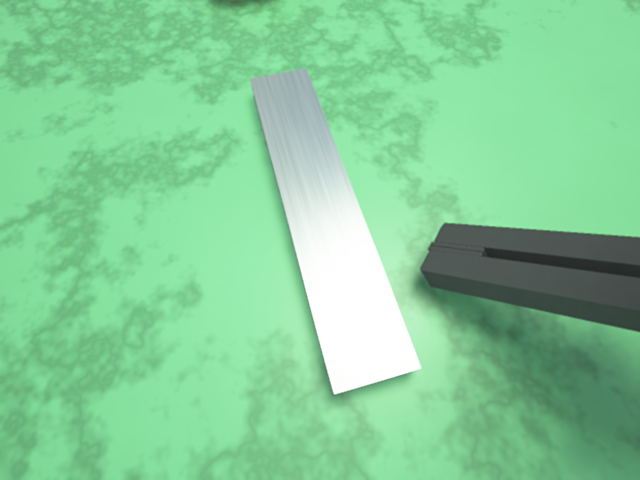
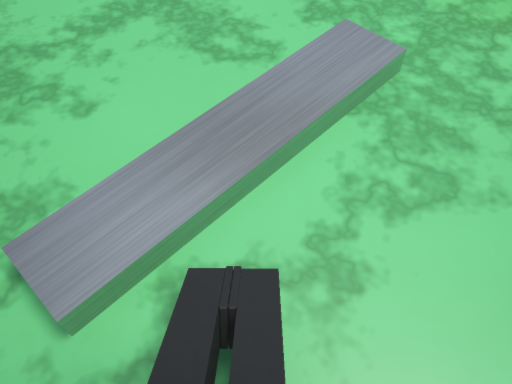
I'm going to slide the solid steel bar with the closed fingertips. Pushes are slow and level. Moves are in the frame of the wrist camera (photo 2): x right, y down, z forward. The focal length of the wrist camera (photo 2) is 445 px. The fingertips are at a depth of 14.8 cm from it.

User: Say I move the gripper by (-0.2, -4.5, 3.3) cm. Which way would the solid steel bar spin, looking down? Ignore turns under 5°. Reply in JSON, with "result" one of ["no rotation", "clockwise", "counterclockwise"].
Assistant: {"result": "clockwise"}

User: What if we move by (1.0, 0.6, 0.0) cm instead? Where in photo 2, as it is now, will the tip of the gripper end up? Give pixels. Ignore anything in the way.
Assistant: (263, 302)
